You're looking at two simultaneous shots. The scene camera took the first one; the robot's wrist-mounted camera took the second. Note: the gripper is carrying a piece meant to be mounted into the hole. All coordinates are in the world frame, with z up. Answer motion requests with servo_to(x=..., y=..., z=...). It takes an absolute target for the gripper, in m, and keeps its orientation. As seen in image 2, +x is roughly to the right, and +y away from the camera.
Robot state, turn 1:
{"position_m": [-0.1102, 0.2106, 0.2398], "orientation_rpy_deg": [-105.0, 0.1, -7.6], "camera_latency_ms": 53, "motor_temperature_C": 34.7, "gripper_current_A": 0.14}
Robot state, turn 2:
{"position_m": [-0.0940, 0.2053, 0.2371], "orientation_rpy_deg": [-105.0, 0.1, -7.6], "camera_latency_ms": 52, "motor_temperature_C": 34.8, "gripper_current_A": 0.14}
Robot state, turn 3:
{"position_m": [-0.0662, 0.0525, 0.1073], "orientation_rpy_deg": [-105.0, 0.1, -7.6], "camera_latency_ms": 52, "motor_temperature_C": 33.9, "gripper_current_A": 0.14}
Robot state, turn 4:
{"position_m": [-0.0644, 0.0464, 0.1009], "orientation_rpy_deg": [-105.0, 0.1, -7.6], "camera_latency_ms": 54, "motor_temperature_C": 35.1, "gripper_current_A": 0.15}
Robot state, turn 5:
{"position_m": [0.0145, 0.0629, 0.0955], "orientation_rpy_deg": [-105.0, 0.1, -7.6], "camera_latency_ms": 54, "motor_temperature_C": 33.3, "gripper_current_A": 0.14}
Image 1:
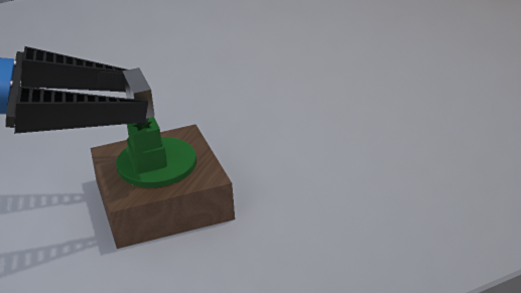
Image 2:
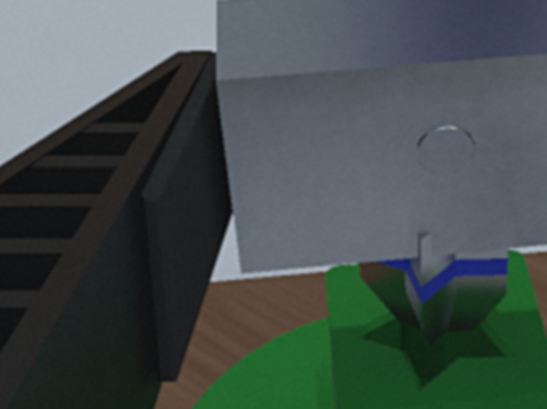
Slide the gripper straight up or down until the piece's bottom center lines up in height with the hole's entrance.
servo_to(x=0.0145, y=0.0629, z=0.0944)
